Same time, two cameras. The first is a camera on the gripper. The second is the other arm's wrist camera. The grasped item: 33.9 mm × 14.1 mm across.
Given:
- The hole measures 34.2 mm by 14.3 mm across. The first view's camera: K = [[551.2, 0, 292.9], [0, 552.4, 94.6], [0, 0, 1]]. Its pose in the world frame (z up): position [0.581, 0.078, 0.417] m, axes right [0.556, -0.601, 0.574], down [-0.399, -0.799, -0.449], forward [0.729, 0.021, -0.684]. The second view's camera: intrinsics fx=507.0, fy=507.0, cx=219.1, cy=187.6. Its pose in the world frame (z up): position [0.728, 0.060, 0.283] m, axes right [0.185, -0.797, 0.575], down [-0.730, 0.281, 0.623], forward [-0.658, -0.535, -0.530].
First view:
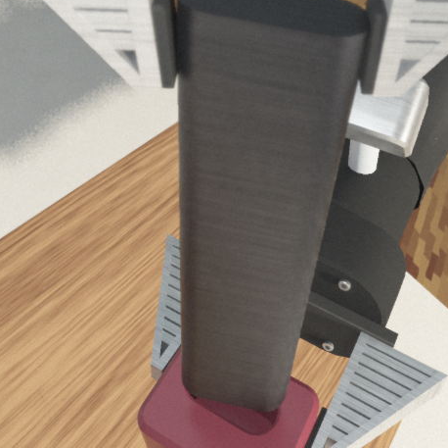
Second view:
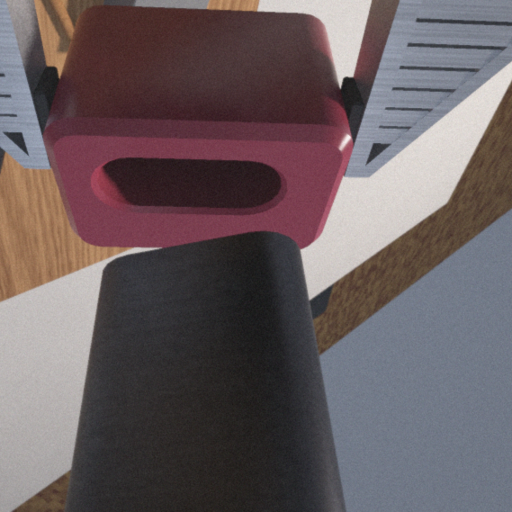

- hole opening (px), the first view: (231, 393)
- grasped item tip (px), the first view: (234, 381)
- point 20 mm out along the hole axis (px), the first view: (230, 368)
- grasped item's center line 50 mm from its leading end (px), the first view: (243, 290)
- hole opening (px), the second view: (189, 188)
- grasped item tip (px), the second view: (200, 268)
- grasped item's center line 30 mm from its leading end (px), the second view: (200, 464)
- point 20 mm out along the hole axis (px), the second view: (185, 286)
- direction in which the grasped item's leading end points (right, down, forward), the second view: [-0.03, -0.71, 0.70]
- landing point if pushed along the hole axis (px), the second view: (201, 193)
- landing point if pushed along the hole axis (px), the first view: (235, 400)
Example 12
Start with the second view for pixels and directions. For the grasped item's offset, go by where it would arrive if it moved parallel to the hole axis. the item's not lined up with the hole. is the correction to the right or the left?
to the left
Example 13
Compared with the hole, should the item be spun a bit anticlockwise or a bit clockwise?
clockwise
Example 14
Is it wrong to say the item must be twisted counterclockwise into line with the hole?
Yes
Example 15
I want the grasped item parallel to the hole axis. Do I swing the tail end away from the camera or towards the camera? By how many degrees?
away, 6 deg
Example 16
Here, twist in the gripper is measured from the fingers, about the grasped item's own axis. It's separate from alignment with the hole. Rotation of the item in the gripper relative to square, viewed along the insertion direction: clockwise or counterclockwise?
Clockwise
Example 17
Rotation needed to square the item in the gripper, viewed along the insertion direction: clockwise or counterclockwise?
Counterclockwise
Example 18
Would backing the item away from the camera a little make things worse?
Yes
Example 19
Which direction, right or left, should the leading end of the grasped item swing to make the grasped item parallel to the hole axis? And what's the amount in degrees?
right, 1 deg
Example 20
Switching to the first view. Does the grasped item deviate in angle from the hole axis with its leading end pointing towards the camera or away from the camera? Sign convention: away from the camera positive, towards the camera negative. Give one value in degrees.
-4
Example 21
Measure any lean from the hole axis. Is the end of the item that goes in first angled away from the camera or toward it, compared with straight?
toward
